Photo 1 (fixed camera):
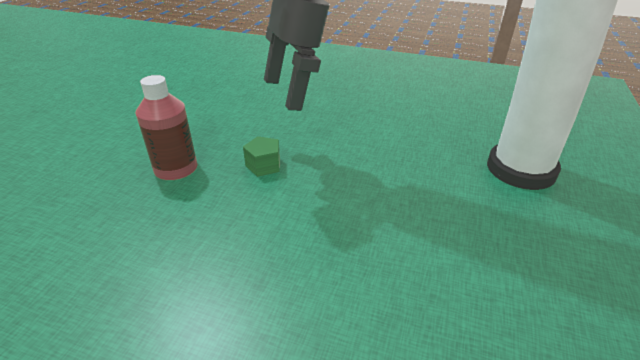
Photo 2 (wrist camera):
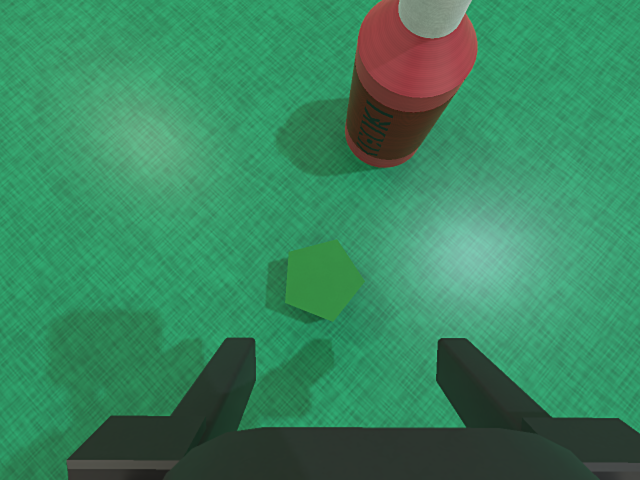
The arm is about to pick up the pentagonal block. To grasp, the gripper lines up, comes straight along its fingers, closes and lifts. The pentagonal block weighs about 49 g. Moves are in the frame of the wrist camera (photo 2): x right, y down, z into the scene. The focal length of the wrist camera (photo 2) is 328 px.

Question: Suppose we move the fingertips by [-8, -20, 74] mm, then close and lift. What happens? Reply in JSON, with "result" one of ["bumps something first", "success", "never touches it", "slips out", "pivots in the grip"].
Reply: {"result": "success"}

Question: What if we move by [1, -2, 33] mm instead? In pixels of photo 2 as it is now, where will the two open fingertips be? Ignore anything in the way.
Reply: [271, 330] and [415, 331]

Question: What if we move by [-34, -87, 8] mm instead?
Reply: [180, 149] and [348, 149]

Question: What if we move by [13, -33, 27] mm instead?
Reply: [294, 271] and [443, 271]

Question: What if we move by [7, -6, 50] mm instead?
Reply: [287, 316] and [417, 316]

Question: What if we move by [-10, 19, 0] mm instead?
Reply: [232, 406] and [410, 406]

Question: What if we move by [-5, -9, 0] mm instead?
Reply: [244, 336] and [423, 337]

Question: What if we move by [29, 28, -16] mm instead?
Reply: [330, 455] and [534, 456]
